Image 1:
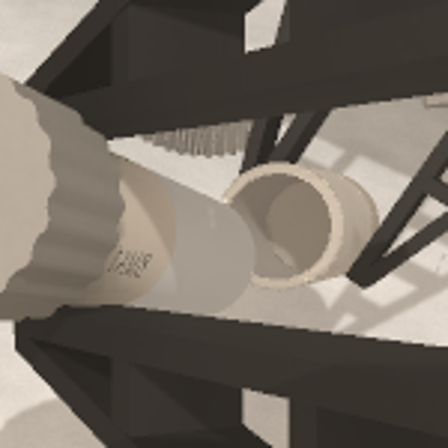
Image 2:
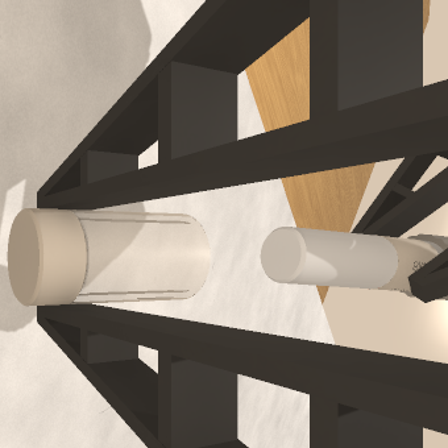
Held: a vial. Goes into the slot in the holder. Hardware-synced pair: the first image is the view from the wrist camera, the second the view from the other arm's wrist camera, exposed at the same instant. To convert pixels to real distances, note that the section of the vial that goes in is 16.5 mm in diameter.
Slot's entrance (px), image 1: (276, 226)
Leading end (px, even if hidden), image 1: (197, 257)
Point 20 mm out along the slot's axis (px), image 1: (246, 227)
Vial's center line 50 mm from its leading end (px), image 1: (40, 214)
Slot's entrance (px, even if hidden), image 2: (180, 256)
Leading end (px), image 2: (279, 254)
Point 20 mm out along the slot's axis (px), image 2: (242, 256)
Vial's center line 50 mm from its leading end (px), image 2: (409, 265)
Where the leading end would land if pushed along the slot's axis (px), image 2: (169, 254)
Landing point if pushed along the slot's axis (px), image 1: (264, 250)
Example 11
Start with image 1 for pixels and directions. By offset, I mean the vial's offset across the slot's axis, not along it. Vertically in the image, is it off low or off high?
Low
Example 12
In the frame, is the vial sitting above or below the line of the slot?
Below
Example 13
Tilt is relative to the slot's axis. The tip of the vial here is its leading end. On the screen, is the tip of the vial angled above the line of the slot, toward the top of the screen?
No
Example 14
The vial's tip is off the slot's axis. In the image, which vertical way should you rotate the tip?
Up
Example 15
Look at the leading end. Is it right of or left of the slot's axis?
Left
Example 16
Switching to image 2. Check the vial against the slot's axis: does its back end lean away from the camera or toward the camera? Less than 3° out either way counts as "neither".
Toward
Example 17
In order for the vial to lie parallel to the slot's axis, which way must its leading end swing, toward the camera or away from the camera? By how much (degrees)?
Toward, 5°
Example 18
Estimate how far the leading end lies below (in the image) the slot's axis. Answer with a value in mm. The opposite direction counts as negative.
-0.5
